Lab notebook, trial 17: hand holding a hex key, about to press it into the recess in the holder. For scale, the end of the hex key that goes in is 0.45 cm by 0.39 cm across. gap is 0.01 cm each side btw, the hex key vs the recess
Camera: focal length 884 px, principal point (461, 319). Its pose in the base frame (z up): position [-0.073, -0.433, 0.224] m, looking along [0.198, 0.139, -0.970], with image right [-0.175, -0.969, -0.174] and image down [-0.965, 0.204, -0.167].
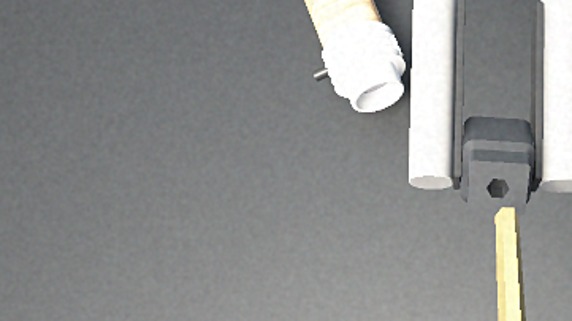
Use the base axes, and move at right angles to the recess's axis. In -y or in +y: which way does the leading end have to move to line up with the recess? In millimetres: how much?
+y, 1.2 mm
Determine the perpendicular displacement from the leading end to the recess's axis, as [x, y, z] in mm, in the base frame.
[0.9, 1.2, 0.8]
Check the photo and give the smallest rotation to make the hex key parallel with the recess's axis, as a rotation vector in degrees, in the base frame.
[1, 5, 1]
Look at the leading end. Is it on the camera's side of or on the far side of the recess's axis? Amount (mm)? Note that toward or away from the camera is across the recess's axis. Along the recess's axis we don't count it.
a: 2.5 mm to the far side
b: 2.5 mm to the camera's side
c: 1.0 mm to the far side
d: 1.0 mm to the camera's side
c
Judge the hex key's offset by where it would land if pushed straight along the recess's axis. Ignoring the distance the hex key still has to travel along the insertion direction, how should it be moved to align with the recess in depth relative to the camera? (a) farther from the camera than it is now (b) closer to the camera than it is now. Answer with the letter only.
b
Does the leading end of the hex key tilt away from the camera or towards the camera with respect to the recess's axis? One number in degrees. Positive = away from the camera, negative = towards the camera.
-5
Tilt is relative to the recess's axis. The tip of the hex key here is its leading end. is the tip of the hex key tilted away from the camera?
no
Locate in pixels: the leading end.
(506, 215)
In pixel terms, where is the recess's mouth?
(498, 188)
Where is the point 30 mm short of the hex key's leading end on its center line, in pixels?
(511, 308)
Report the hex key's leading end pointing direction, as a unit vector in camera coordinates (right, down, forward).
[0.02, -0.60, 0.80]
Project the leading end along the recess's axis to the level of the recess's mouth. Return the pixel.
(505, 192)
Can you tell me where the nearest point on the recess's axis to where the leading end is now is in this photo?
(499, 211)
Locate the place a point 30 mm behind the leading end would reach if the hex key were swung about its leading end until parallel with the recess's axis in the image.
(513, 293)
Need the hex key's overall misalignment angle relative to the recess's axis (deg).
5°
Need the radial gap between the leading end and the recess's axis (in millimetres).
1.7 mm
